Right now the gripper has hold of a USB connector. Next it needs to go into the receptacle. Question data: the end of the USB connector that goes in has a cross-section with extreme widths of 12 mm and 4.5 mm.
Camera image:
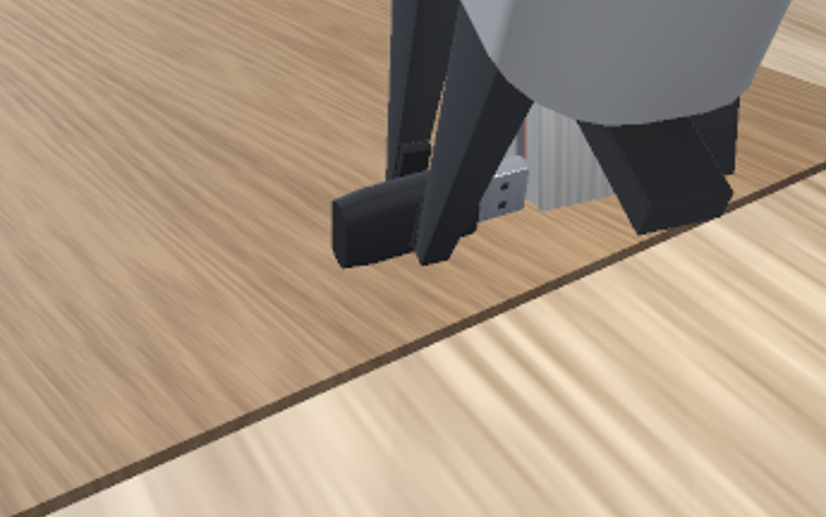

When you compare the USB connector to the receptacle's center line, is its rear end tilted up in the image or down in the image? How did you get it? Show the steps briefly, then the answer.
Tip at (522, 182)
30 mm back along its center line: (390, 220)
If it were straight, that would be at (386, 211)
The difference has a component of 8.9 px down in the image
At about 5.01 px/mm, that's 8.9 / 5.01 = 1.8 mm
Its rear end leans asin(1.8 / 30) = 3° that way, so its tip points up in the image
Final answer: down

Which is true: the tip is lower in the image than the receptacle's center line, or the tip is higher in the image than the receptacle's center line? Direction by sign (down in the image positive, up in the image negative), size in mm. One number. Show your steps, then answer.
Tip at (522, 182), receptacle at (521, 138)
Gap along the axis ≈ 5.6 mm
Pushed straight in, it lands at (545, 177)
Its miss has a component of 42.6 px down in the image
Scale that way ≈ 4.61 px/mm
Offset = 42.6 / 4.61 = 9.2 mm
Final answer: 9.2

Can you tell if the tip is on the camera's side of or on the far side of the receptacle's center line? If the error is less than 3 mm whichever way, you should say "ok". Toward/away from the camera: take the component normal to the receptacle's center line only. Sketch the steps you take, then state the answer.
Tip at (522, 182), receptacle at (521, 138)
Gap along the axis ≈ 5.6 mm
Pushed straight in, it lands at (545, 177)
Its miss has a component of 16.2 px towards the camera
Scale that way ≈ 1.9 px/mm
Offset = 16.2 / 1.9 = 8.5 mm
Final answer: camera's side

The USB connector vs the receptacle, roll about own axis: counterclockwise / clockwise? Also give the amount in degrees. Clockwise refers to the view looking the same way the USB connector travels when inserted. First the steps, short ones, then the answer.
Across its tip, its midline runs from (517, 175) to (527, 188)
Matched to the receptacle, that would run from (516, 178) to (527, 186)
So it's rolled about 17° clockwise
Final answer: 17 deg clockwise

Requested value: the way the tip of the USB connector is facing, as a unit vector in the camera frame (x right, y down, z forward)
[0.82, -0.25, 0.51]
